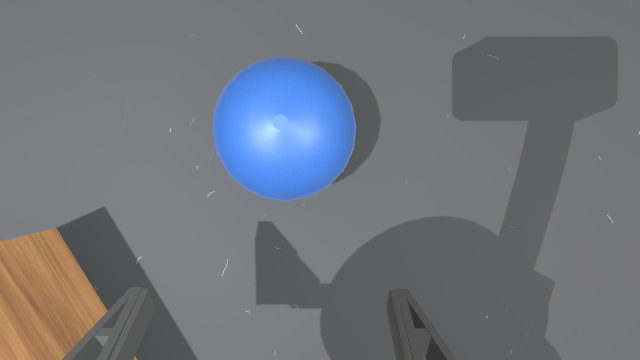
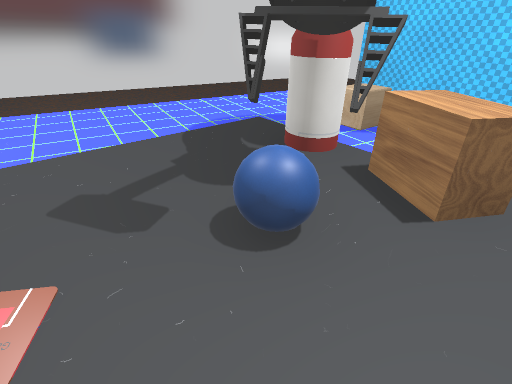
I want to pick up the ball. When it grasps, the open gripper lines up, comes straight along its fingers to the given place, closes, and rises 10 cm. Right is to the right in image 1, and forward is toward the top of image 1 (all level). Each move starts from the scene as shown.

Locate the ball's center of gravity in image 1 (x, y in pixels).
(285, 130)

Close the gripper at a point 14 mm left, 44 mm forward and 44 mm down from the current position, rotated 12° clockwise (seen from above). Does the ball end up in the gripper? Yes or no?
No

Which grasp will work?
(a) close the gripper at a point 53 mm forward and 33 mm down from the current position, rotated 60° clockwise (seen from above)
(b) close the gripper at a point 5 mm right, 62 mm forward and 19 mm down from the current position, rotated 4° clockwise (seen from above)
(a)

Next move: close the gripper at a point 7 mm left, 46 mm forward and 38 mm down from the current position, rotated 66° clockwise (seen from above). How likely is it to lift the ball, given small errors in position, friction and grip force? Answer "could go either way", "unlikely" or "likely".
likely
